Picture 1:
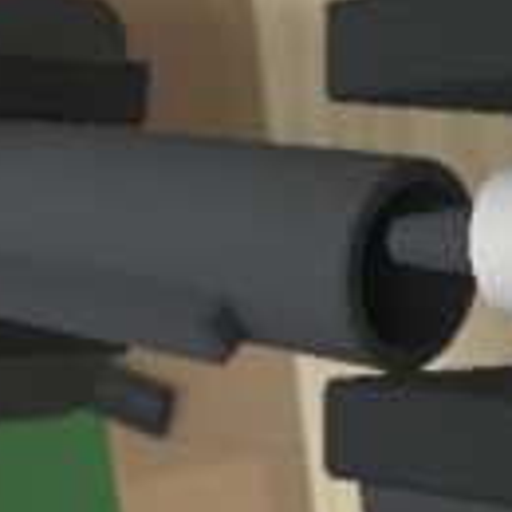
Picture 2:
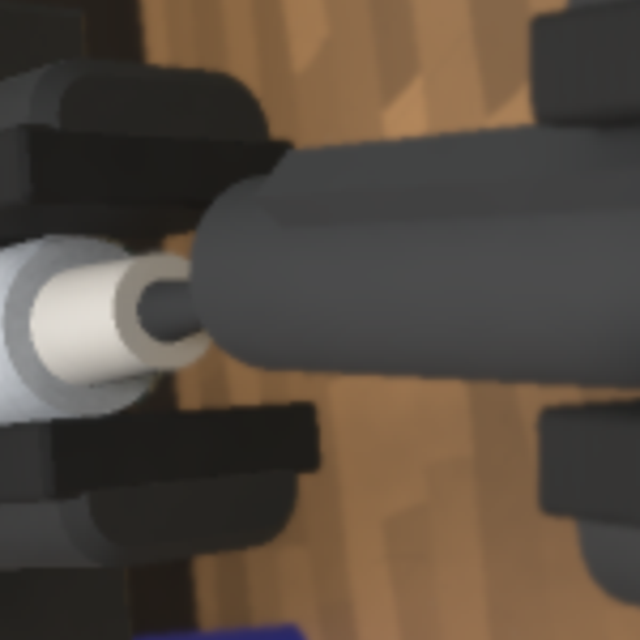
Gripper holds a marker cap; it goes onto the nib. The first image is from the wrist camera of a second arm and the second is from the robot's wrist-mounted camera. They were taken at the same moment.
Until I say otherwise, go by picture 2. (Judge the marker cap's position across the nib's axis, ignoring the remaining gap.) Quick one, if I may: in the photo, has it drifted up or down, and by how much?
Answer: Up, 1.0 mm
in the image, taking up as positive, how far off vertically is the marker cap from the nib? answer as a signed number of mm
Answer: +1.0 mm
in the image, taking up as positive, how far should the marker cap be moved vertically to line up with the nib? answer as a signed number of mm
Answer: -1.0 mm
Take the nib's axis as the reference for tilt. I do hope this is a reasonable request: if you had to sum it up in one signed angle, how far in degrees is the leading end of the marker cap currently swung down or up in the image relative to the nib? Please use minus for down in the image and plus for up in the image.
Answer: +6°
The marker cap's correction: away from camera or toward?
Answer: Toward the camera.
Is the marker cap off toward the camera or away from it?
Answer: away
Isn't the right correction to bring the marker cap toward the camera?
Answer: Yes
